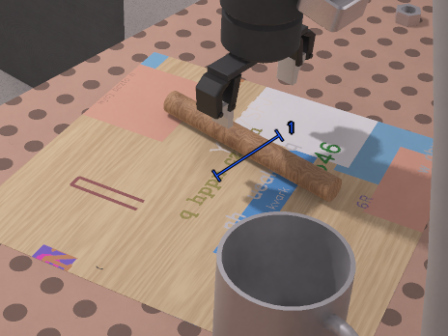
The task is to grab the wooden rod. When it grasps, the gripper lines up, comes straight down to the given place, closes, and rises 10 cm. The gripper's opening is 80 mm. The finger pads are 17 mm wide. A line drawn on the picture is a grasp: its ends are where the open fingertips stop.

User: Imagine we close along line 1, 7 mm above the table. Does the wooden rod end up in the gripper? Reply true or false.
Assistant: true
